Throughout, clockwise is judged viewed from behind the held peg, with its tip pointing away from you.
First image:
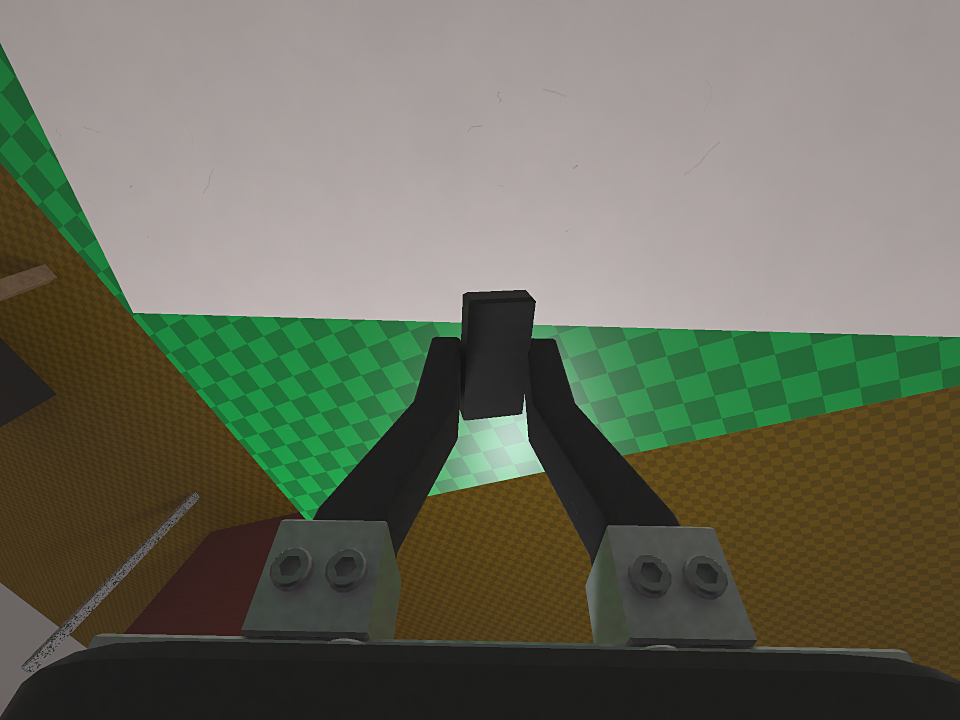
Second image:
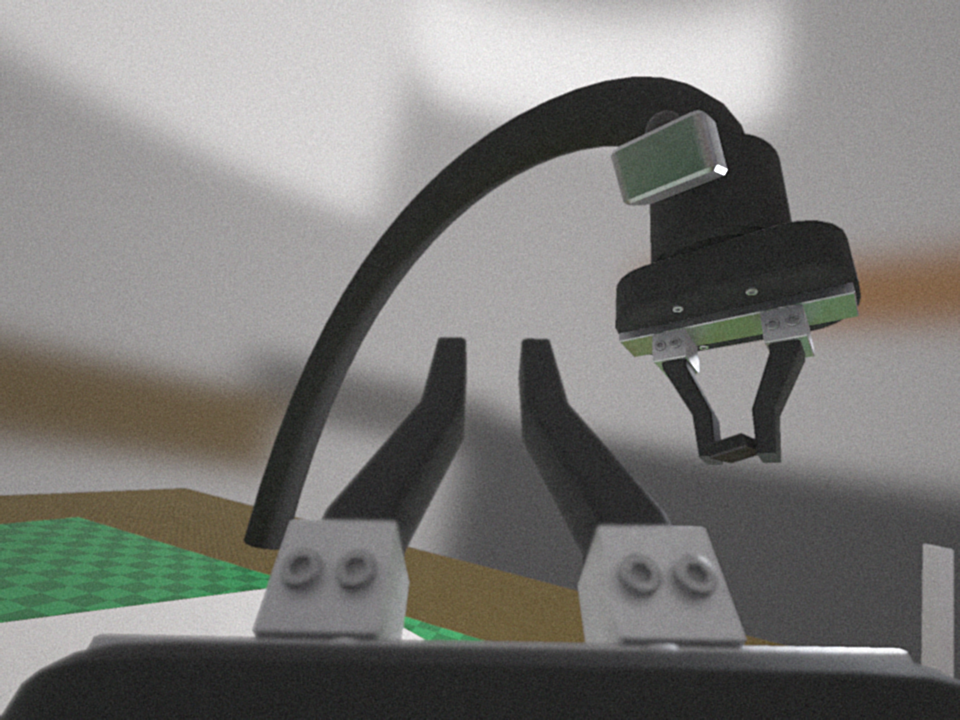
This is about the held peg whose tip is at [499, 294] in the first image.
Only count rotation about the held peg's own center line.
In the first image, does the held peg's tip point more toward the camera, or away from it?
Toward
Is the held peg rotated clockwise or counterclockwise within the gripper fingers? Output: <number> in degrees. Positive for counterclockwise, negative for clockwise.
-15
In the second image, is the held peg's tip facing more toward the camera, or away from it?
Toward
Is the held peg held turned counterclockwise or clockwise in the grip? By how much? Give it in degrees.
Clockwise, 15°
